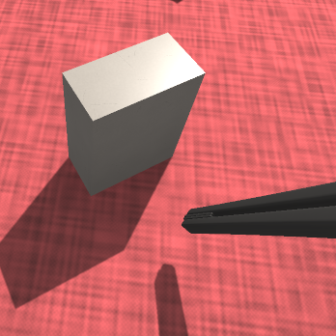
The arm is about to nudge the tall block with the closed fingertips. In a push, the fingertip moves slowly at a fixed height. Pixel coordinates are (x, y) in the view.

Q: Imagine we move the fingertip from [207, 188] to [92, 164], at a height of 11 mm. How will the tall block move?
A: It slides, and turns clockwise by about 25° (seen from above).

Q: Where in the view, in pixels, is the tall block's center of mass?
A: [126, 121]
